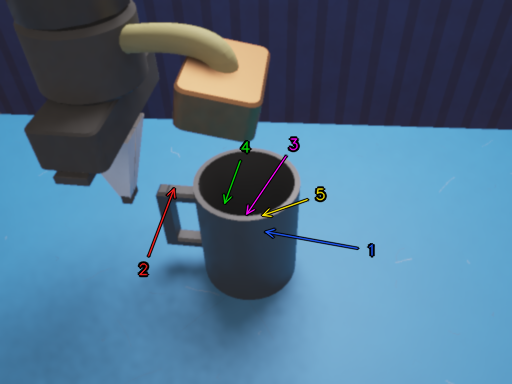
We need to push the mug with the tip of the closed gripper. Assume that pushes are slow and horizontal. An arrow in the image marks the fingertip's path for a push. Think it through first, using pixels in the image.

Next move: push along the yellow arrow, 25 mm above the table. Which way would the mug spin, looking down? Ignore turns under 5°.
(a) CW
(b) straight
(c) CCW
Center of mass: (240, 229)
Path: (307, 199) to (262, 215)
Looking along the push, its line passes 17 mm right of the center of mass.
Pushing on the right turns it counterclockwise.
Answer: c
